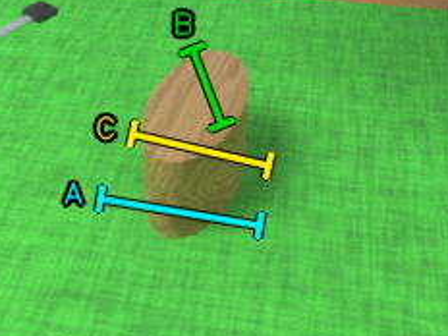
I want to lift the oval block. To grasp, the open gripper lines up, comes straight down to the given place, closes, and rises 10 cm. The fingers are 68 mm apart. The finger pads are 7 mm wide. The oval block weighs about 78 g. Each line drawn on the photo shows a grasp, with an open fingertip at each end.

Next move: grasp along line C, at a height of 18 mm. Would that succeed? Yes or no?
Yes
